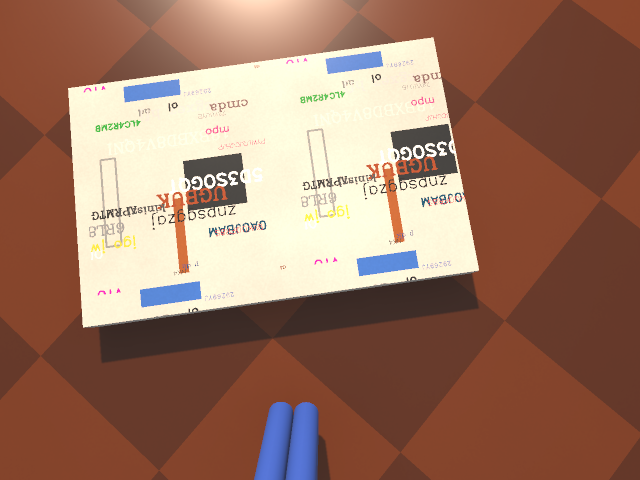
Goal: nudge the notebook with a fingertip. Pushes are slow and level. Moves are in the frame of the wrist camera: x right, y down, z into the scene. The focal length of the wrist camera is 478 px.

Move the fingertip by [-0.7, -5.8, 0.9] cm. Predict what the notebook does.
It slides along with almost no turn.
